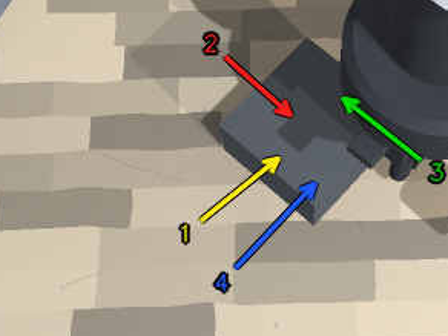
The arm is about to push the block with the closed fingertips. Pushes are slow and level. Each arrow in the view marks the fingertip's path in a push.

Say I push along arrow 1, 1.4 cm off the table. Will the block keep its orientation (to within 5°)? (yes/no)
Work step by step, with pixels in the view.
The push goes from (202, 219) to (277, 158).
In the view, it goes mostly right.
The center of mass is at (310, 131).
The push's line passes through the center of mass.
Pushing right, through the center of mass, slides it with almost no turn.
Answer: yes
